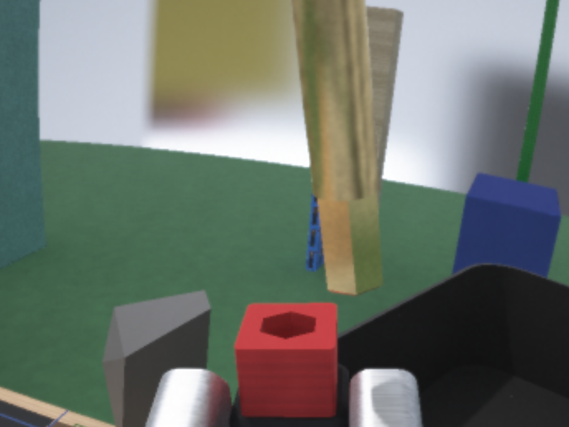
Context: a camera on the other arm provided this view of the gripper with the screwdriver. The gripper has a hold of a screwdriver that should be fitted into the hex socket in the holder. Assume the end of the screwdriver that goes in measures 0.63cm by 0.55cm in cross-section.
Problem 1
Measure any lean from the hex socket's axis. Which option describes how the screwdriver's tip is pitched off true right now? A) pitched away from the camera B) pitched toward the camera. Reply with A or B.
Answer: A
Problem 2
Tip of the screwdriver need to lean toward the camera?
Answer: Yes
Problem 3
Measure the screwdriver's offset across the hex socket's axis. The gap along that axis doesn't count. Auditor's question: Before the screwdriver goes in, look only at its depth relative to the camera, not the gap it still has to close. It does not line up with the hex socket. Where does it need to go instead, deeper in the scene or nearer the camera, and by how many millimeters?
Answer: Deeper in the scene, 5 mm
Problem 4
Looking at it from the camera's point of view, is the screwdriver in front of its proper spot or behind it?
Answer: front
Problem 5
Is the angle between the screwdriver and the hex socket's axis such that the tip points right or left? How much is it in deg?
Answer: right, 5°
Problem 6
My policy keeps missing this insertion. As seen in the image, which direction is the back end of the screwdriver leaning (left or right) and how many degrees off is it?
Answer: Left, 5 degrees
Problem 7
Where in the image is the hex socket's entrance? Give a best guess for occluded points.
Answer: [288, 324]
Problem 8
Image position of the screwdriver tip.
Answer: [354, 283]
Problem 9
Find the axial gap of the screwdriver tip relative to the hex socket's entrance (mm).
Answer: 7 mm
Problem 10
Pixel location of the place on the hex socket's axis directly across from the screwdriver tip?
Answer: [285, 266]
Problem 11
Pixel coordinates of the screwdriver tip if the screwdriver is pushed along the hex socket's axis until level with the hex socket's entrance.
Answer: [354, 344]
